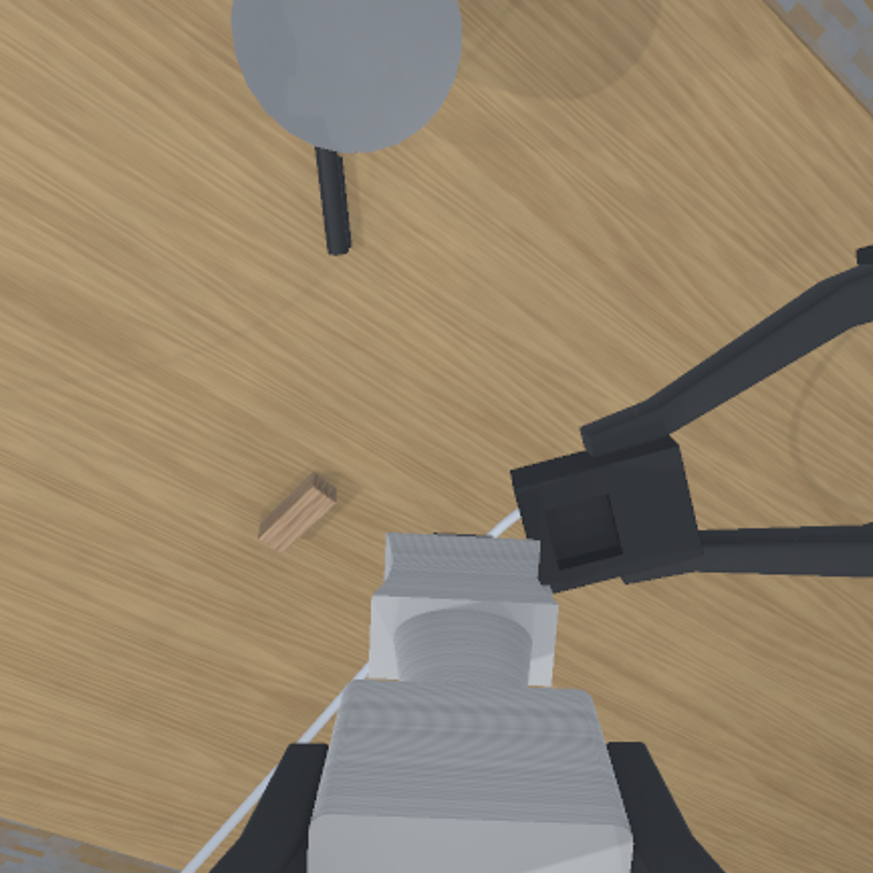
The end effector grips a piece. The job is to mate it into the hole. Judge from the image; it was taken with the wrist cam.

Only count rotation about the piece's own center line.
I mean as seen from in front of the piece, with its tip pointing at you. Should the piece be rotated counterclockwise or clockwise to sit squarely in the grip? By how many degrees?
3° clockwise
